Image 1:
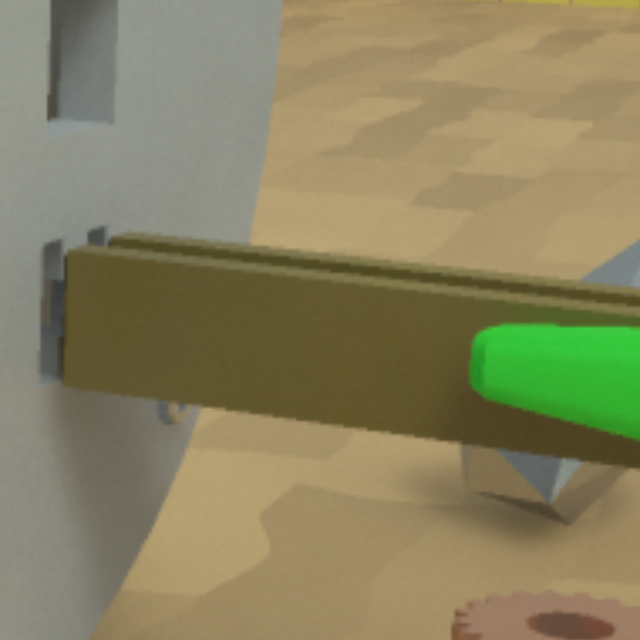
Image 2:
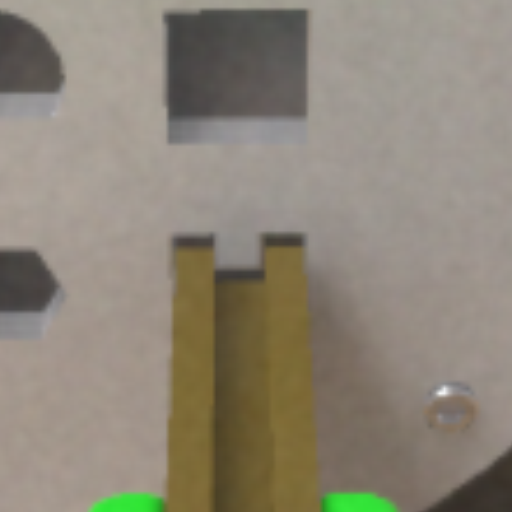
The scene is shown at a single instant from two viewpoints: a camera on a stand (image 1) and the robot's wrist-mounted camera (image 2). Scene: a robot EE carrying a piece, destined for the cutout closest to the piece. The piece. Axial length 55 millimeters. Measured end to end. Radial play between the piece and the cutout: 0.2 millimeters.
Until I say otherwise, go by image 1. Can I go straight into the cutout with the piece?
Yes. It's lined up and straight, so slide it straight in.
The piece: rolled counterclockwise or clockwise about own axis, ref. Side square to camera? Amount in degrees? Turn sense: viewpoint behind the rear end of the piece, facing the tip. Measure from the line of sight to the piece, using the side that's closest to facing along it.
counterclockwise, 12°
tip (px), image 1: (91, 307)
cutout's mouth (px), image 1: (74, 305)
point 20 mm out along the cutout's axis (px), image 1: (296, 335)
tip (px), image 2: (240, 302)
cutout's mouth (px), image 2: (238, 294)
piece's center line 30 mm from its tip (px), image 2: (242, 488)
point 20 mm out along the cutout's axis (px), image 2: (239, 412)
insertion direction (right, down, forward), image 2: [-0.02, -0.60, 0.80]
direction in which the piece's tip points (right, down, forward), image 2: [-0.02, -0.60, 0.80]
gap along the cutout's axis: 2 mm
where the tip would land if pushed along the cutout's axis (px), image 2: (240, 293)
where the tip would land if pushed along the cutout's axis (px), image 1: (75, 304)
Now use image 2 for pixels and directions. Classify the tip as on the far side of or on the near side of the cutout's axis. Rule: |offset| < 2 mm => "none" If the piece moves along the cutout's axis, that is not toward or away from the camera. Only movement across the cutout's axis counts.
none
